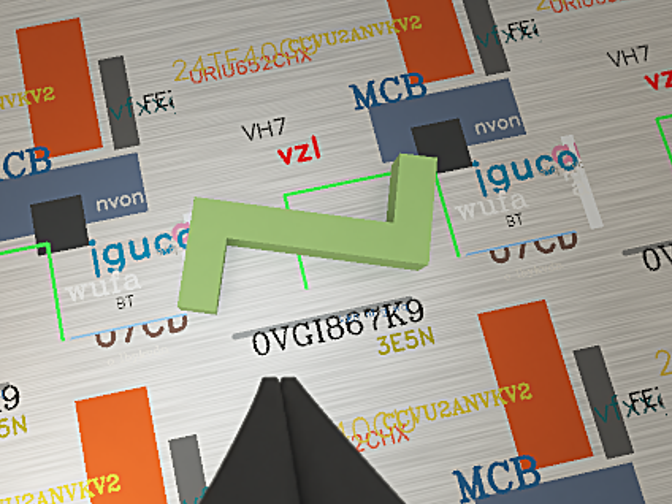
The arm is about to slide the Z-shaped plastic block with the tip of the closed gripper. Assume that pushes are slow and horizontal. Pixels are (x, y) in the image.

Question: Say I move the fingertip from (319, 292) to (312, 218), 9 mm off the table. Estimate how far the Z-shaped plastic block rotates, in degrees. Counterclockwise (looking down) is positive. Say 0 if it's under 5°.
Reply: 10
